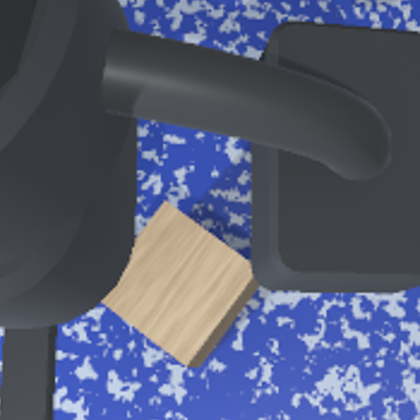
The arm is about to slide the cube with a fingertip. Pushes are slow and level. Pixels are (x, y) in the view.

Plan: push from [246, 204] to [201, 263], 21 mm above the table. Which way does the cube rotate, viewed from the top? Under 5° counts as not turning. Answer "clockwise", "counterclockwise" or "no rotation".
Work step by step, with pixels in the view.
In the view, it goes mostly down.
The center of mass is at [183, 287].
The push's line passes through the center of mass.
Pushing down, through the center of mass, slides it with almost no turn.
Answer: no rotation
